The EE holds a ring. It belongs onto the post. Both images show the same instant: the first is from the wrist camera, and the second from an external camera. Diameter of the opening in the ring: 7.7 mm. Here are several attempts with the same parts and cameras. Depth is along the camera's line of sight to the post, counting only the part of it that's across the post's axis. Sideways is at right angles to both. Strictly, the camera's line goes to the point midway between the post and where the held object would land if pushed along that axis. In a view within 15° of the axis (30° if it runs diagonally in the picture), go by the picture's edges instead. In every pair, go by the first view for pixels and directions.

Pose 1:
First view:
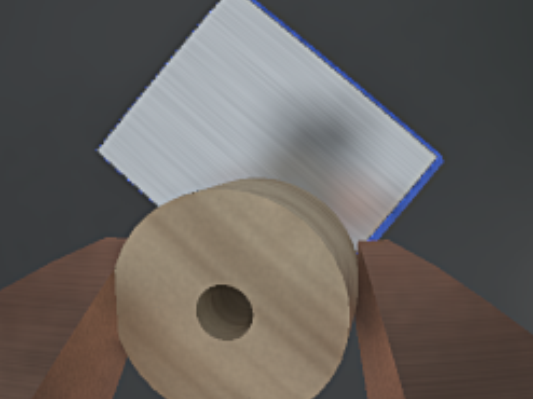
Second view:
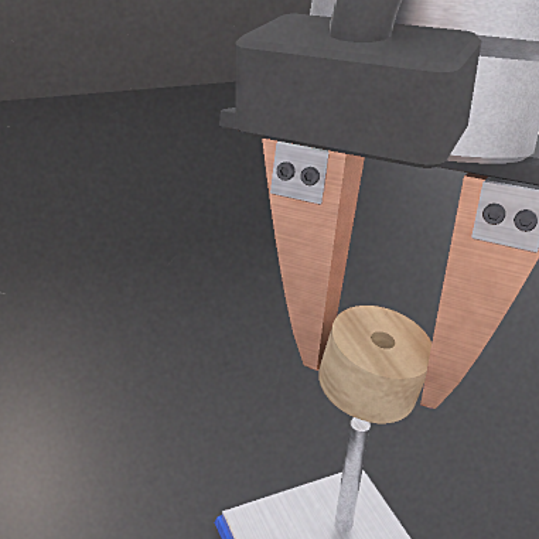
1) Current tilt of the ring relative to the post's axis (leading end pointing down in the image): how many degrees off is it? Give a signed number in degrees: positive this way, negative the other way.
0
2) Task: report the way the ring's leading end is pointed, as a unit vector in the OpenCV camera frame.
[0.18, 0.01, 0.98]

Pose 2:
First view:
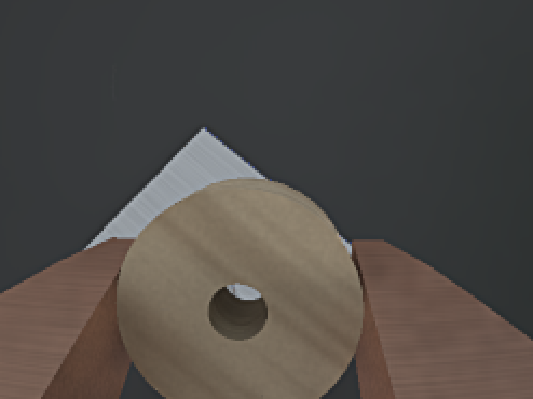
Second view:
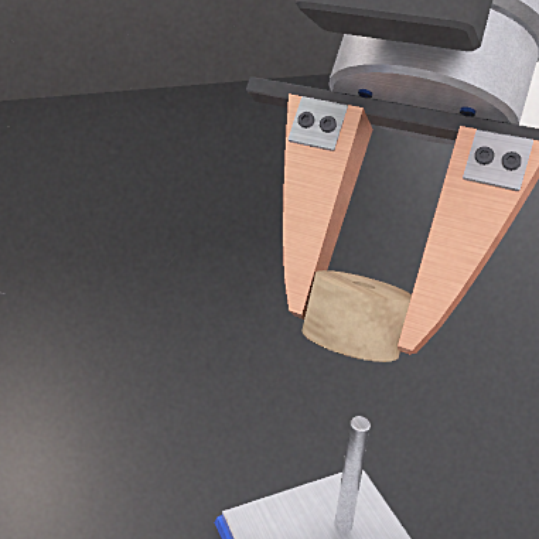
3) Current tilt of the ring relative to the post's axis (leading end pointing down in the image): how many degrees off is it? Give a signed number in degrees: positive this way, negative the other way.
-26
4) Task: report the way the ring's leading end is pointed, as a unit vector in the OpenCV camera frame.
[0.00, 0.02, 1.00]

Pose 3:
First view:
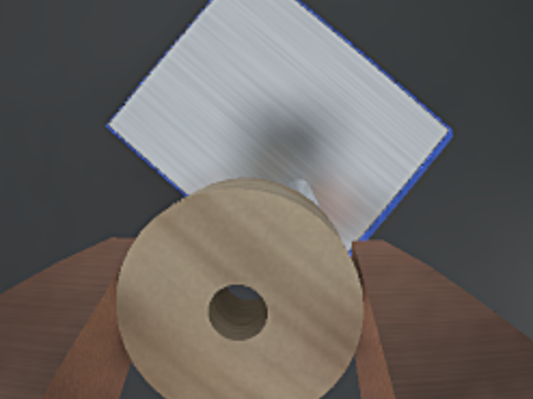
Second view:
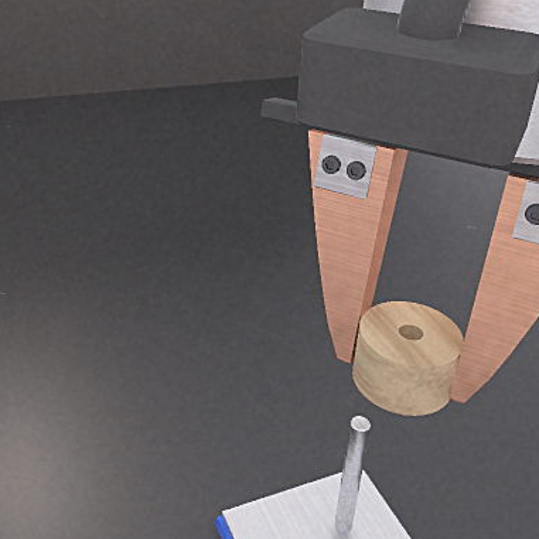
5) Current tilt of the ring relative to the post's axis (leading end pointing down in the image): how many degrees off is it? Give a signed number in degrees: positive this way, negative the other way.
0
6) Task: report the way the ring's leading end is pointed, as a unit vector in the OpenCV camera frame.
[0.00, 0.02, 1.00]

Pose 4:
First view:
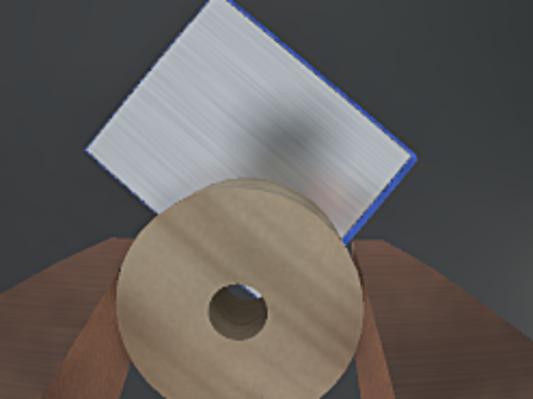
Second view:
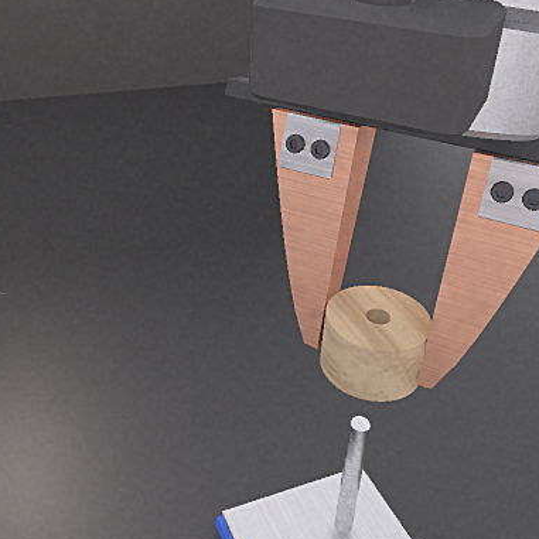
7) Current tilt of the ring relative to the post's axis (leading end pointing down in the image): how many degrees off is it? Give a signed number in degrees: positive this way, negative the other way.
0
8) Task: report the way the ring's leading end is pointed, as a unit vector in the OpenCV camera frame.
[0.00, 0.02, 1.00]

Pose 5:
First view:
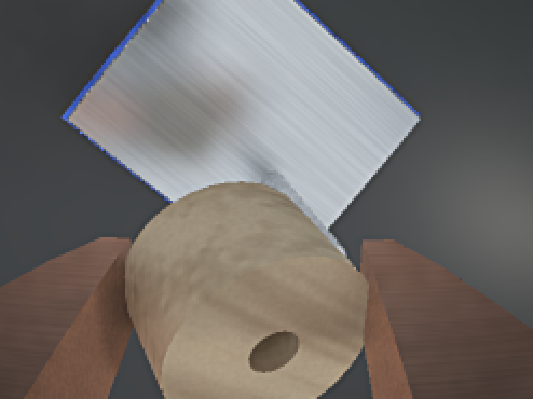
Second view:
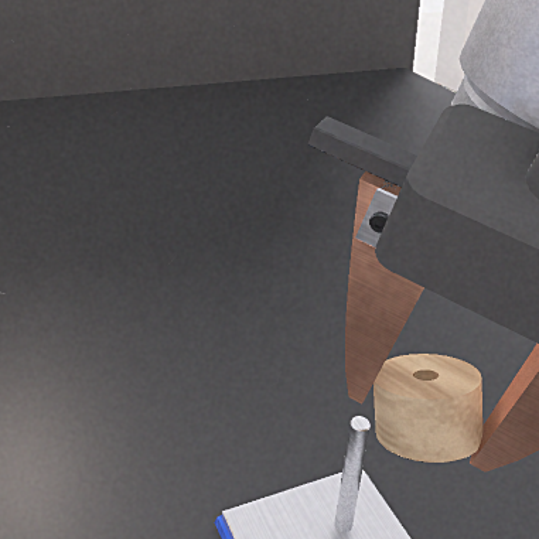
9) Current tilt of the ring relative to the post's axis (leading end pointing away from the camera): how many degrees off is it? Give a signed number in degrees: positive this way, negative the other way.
-19
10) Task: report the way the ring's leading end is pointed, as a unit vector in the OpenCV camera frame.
[-0.45, -0.39, 0.80]
